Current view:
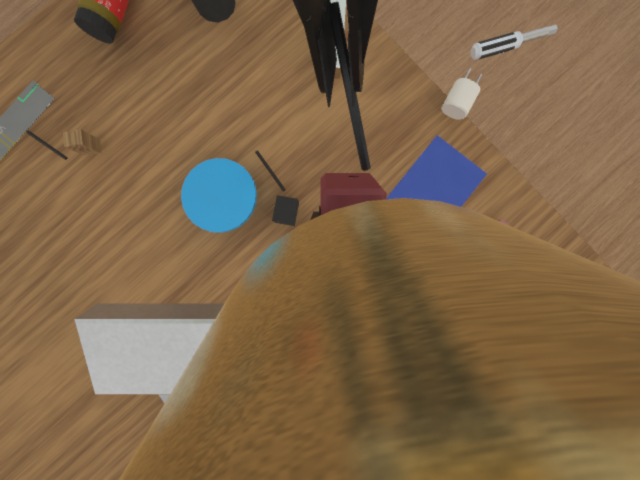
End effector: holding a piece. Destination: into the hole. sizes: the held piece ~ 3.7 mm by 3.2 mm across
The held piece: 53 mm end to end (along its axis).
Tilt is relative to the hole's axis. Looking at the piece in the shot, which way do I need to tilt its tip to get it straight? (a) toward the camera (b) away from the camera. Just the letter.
a
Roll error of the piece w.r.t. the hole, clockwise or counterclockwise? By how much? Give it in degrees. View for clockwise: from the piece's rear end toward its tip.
Can't tell exactly from this view: probably between 8 deg clockwise and 40 deg counterclockwise. I'd look again from closer, or from another side.
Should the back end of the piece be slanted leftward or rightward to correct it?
It should be slanted rightward.
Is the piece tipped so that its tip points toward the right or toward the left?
Its tip points toward the right.
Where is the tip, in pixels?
(366, 169)
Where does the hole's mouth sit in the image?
(353, 176)
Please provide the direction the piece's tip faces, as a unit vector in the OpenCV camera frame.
[0.26, 0.86, 0.44]
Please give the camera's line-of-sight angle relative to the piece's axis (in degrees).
74 deg
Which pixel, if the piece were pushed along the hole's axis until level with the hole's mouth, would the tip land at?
(365, 176)
